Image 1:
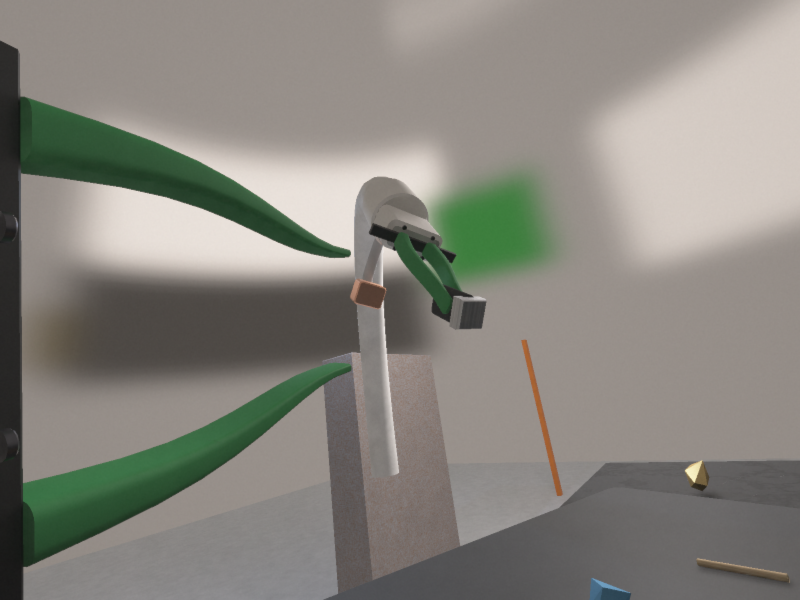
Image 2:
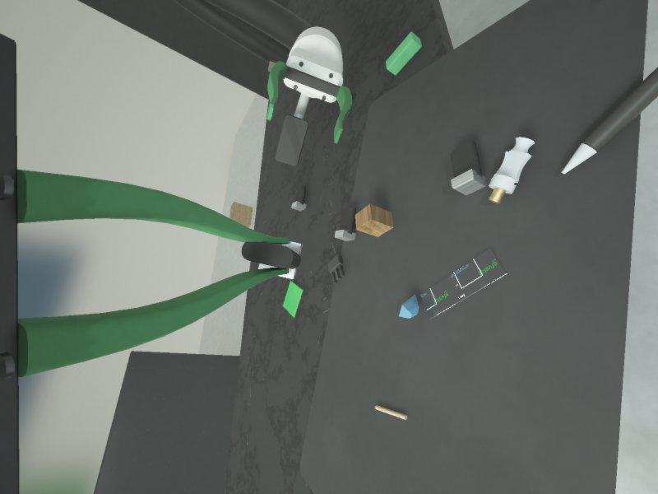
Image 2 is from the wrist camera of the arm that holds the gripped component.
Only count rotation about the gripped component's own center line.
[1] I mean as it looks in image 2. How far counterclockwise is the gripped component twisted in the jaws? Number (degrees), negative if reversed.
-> -13
